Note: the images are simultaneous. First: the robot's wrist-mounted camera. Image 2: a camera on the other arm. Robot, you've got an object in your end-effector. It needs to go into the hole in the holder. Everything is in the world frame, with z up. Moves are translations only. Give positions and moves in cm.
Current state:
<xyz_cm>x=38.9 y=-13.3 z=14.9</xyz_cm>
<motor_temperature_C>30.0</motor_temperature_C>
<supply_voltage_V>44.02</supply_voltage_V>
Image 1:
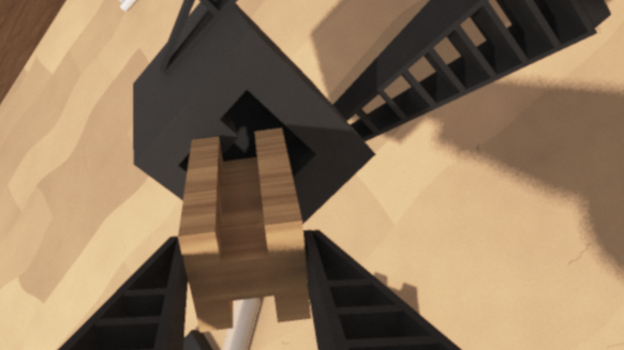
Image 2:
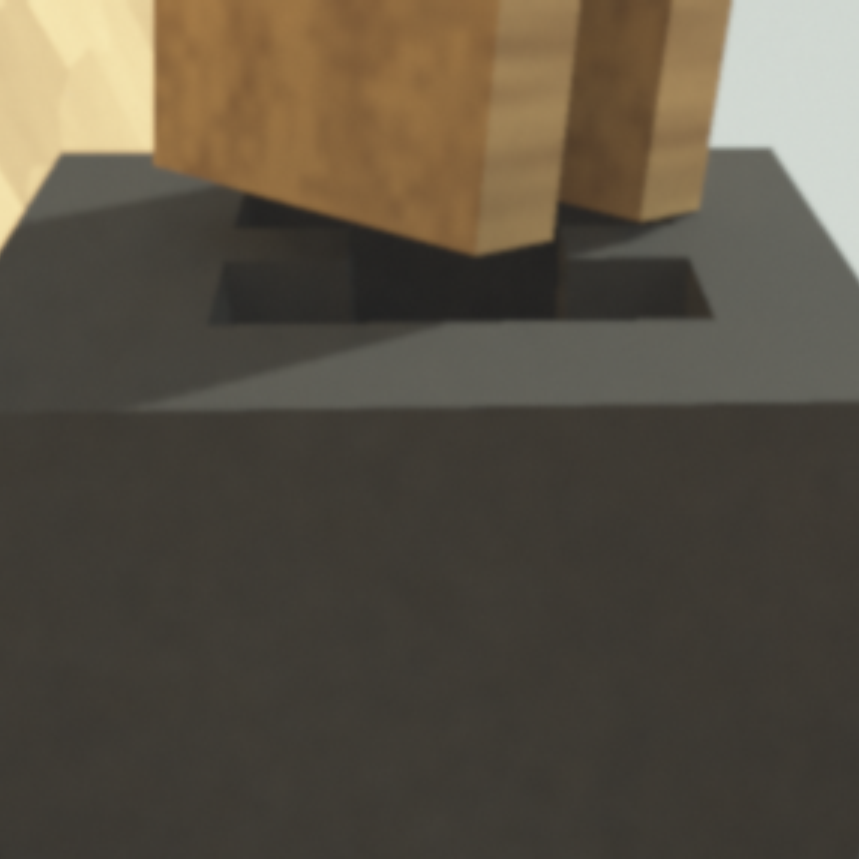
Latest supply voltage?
44.02 V
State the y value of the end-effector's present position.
-13.3
